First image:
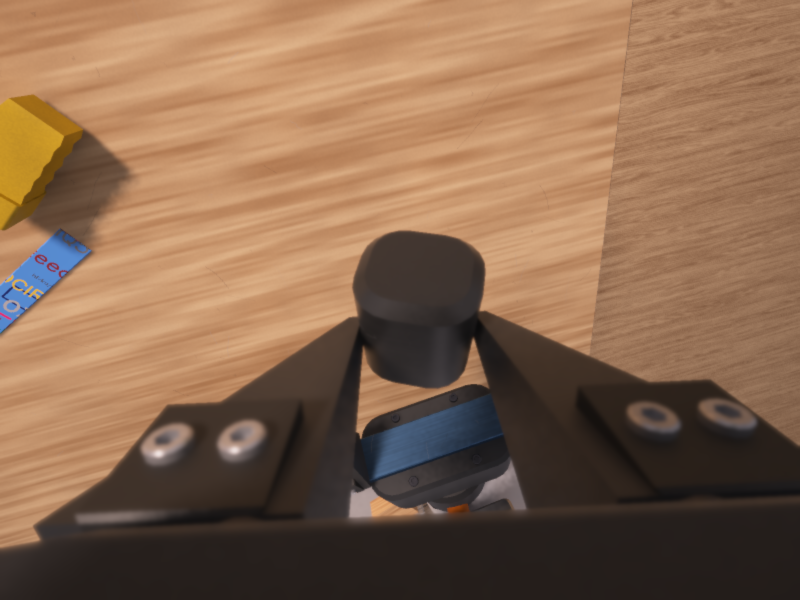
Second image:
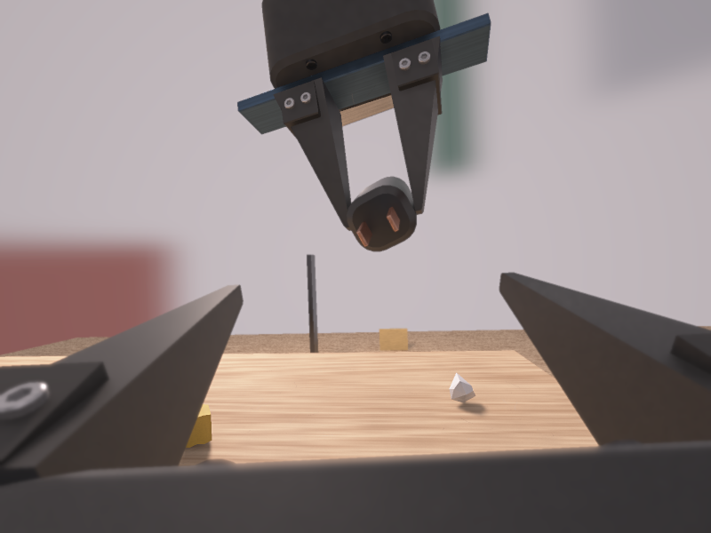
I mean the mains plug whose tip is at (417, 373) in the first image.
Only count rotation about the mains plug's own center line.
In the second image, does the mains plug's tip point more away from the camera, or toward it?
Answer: Toward

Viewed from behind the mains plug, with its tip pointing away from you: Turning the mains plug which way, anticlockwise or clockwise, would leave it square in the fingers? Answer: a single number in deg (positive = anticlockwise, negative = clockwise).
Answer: 14

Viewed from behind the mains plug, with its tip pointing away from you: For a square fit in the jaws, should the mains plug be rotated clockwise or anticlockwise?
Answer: Anticlockwise

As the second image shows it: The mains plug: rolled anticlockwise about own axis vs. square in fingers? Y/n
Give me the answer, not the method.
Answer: Yes

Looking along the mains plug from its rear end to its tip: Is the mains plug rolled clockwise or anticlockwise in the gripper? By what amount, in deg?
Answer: Clockwise, 14°
